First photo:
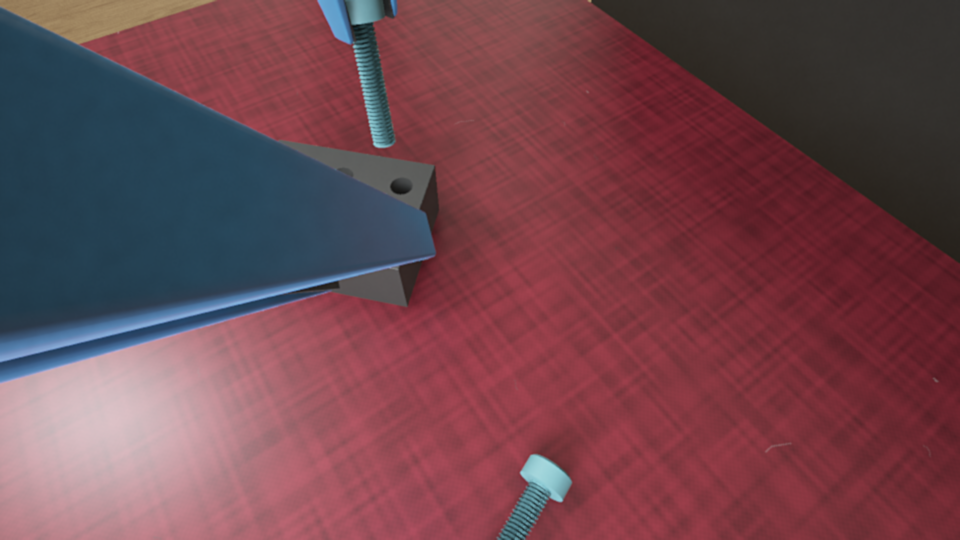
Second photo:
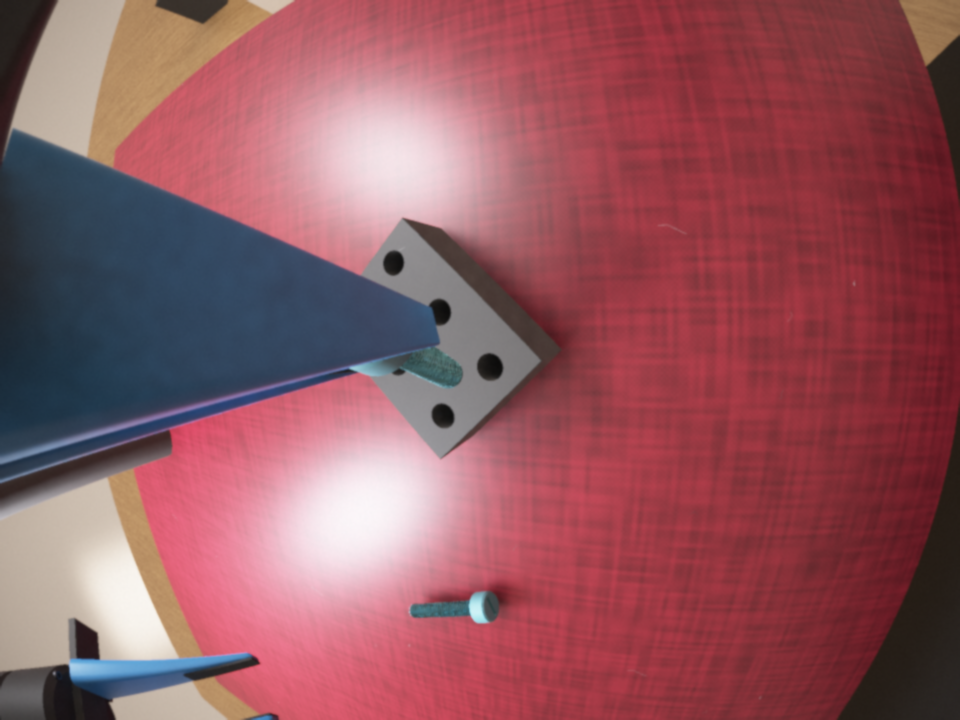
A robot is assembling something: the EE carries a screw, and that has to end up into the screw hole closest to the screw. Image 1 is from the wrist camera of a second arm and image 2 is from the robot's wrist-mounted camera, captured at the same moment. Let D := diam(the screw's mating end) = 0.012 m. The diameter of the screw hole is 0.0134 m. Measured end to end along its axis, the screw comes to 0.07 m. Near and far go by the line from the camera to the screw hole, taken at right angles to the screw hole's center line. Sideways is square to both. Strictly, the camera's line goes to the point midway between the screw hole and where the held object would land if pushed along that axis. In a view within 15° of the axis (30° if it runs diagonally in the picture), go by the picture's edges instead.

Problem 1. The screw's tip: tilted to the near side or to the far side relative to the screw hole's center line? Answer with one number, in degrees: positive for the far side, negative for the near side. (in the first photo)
-21.7

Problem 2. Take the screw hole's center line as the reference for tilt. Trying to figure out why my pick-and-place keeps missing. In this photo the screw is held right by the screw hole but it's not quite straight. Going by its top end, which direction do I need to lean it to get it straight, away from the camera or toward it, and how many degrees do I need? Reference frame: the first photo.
Toward the camera, 21.7°

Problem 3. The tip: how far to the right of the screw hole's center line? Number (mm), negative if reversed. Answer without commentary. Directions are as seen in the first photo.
-4

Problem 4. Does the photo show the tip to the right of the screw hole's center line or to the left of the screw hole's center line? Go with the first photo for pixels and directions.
left
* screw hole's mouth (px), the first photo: (401, 186)
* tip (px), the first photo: (384, 143)
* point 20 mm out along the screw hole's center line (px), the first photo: (396, 161)
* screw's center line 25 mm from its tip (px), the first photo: (375, 95)
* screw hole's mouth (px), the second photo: (489, 367)
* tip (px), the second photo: (449, 374)
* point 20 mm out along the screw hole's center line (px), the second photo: (472, 374)
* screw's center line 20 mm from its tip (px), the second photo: (431, 364)
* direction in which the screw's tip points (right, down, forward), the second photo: [0.25, 0.21, 0.94]
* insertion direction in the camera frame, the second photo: [0.39, -0.14, 0.91]
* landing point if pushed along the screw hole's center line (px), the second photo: (482, 362)
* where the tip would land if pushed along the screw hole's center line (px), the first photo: (393, 186)

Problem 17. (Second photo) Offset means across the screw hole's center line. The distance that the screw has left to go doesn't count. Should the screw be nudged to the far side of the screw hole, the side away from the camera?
No
